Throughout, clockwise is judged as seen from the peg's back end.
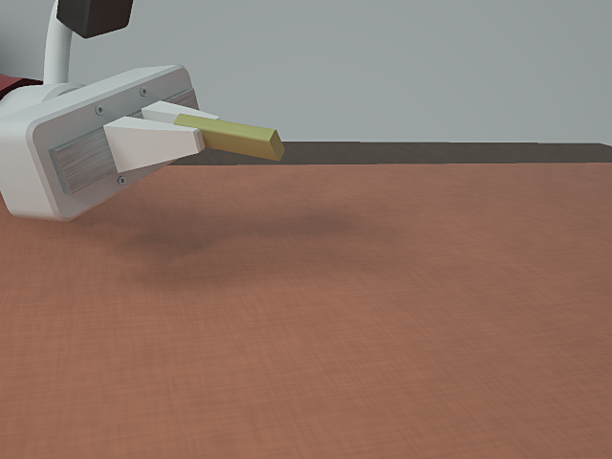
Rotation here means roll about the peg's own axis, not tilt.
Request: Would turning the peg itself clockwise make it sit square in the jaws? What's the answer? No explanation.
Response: No

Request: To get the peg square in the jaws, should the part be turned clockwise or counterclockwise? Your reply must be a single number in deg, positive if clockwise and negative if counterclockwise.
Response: -30
